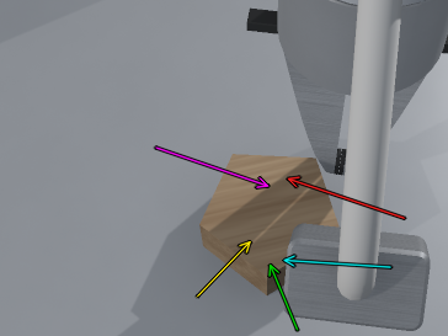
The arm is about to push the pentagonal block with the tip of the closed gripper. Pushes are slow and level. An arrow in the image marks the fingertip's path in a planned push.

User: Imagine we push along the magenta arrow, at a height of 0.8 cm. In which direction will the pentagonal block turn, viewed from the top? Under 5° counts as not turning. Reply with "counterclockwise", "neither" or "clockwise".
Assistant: clockwise
